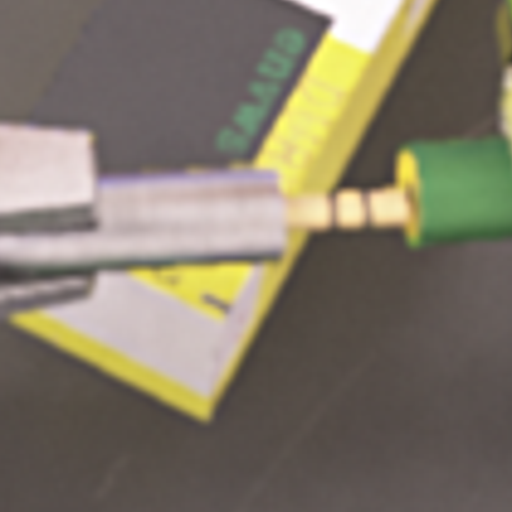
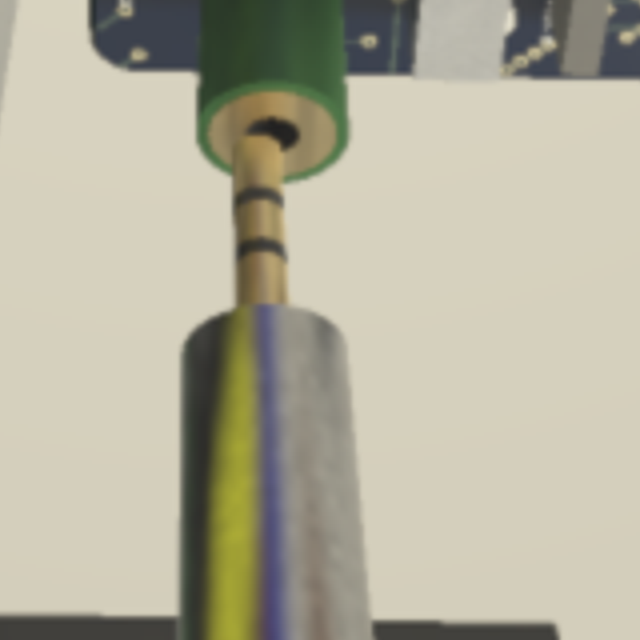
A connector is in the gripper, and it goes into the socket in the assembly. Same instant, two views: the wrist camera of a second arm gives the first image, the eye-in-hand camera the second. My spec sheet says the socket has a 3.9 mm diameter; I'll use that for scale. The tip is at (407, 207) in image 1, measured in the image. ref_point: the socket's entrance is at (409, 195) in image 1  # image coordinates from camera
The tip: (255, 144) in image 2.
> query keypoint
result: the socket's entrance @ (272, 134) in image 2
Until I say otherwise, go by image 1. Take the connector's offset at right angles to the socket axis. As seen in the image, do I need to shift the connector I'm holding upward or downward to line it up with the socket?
upward

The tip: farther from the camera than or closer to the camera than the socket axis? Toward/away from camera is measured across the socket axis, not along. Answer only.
Farther

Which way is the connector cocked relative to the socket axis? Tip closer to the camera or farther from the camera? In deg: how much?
2° farther

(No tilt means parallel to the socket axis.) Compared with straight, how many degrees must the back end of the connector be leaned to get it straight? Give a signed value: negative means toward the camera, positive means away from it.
+2°
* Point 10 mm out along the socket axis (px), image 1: (315, 201)
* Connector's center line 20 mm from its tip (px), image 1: (220, 217)
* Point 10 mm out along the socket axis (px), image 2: (274, 277)
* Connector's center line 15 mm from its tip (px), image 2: (264, 372)
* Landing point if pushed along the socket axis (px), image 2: (255, 142)
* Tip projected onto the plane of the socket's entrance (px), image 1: (409, 207)

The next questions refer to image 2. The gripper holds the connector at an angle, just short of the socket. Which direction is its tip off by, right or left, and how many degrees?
Left, 2 degrees

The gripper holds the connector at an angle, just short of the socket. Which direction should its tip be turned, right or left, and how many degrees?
Right, 2 degrees
